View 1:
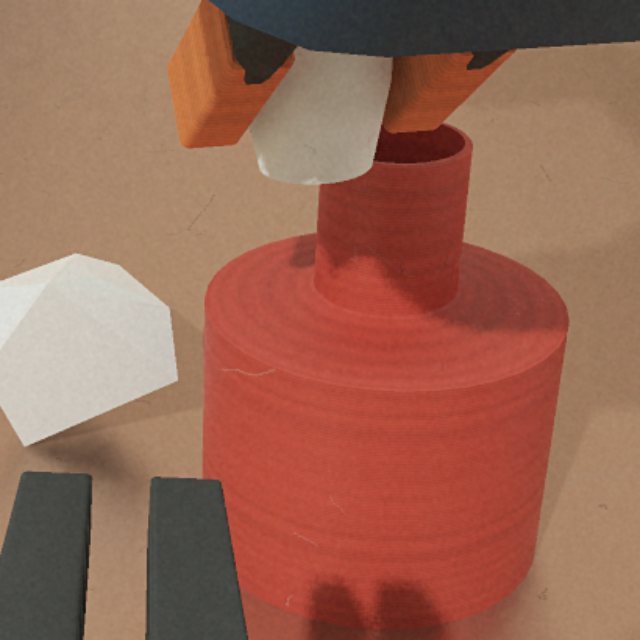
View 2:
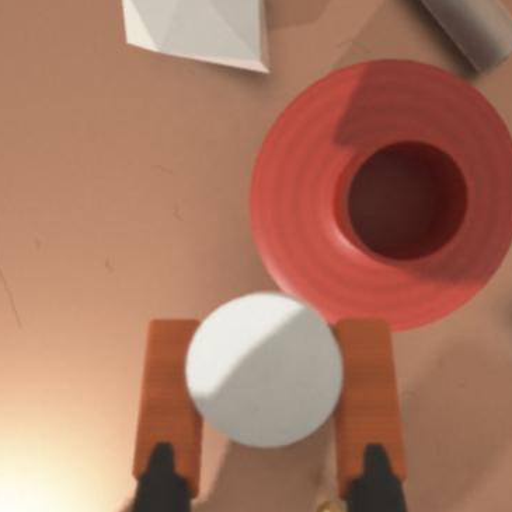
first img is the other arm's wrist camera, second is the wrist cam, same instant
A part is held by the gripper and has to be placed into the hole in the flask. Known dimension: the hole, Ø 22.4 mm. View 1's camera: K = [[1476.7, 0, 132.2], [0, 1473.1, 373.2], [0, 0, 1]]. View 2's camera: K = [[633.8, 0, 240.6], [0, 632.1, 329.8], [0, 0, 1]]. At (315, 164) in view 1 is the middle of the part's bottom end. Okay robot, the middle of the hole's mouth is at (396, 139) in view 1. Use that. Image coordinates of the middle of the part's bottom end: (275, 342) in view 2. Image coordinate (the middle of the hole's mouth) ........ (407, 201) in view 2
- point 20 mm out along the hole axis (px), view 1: (406, 21)
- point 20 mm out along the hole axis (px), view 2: (430, 202)
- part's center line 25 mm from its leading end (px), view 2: (263, 371)
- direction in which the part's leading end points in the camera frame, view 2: [0.12, -0.16, 0.98]
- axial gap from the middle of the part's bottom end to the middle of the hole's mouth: 0.0077 m
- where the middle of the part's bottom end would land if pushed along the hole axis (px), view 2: (276, 333)
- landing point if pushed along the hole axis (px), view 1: (312, 213)
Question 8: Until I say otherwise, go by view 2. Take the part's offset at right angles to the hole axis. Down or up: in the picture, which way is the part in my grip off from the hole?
down
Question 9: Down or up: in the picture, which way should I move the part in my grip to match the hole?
up
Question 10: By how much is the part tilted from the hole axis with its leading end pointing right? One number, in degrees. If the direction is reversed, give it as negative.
3
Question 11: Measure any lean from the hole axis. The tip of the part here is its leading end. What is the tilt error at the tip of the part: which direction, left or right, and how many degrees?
Right, 3°
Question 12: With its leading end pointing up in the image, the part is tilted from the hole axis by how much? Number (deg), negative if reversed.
-2
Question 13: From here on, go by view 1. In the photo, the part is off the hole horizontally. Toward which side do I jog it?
The right side
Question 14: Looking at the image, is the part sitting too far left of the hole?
Yes
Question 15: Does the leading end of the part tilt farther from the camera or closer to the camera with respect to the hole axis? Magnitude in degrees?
closer, 1°
